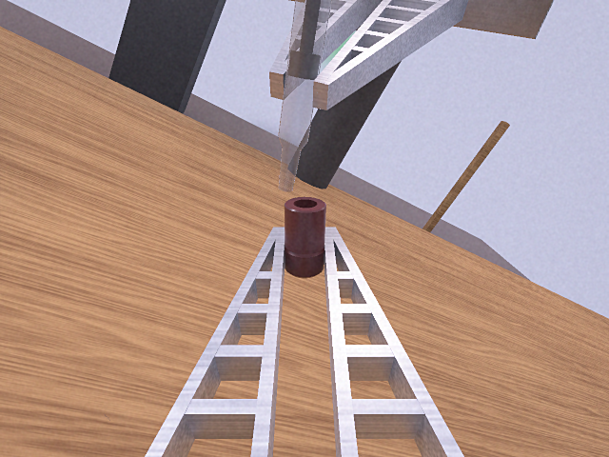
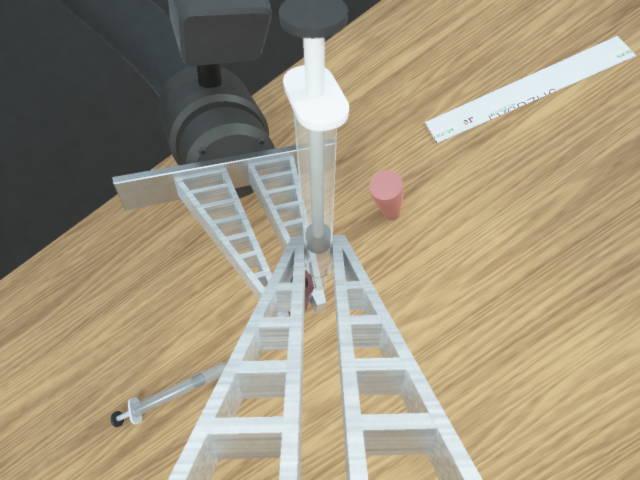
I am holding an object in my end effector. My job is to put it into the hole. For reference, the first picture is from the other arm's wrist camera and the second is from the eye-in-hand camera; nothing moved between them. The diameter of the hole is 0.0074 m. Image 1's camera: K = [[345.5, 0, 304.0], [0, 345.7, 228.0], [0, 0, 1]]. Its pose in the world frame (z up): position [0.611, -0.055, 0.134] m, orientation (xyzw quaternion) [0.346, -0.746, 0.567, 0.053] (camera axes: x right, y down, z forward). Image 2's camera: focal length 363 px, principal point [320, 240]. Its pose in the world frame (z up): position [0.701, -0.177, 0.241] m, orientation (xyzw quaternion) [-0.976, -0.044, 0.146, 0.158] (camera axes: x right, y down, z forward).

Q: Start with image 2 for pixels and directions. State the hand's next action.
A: Tilt the object's rear end 9° to the right and 2° further from the camera, pivoting on its tip. Move the object 0.0082 m to the left. Then guide it straight in.
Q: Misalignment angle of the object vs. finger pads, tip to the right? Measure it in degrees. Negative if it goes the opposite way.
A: 0
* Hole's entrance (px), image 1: [305, 203]
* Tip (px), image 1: [285, 188]
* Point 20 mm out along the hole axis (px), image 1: [306, 138]
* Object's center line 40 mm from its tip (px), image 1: [306, 50]
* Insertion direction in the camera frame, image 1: [-0.02, 0.91, 0.42]
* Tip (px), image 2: [319, 285]
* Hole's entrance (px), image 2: [299, 282]
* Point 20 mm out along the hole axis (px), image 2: [305, 259]
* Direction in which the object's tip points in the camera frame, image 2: [0.01, 0.52, 0.85]
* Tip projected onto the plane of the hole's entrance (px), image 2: [318, 288]
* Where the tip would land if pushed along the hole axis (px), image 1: [285, 197]
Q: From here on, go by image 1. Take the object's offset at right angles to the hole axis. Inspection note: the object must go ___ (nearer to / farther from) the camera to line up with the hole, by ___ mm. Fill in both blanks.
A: Nearer to, 5.3 mm
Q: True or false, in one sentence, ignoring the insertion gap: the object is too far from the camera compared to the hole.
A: True, it is too far from the camera.
